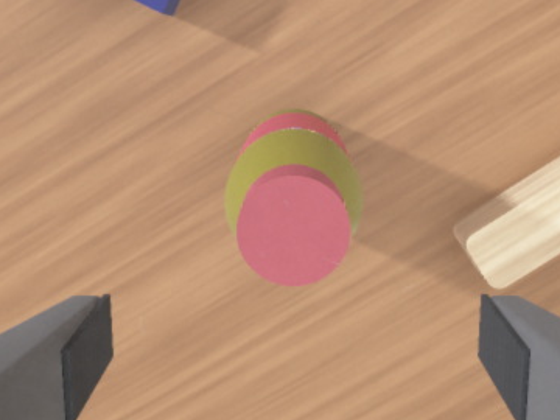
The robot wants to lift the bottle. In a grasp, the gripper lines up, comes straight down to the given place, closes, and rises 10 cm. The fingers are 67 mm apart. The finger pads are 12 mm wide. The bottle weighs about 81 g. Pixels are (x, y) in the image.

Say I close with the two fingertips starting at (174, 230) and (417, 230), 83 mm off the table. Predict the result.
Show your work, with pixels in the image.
Way in: clear.
The fingers overlap it by 21 mm from their tips.
Width at the pads: 29 mm
Once gripped, the pads press on it about 25° from head-on.
Weight: about 81 g
Center of mass: (294, 183), 5 mm horizontally from the middle of where it's gripped
The pads can hold that.
Answer: It's held firmly, and lifts cleanly.
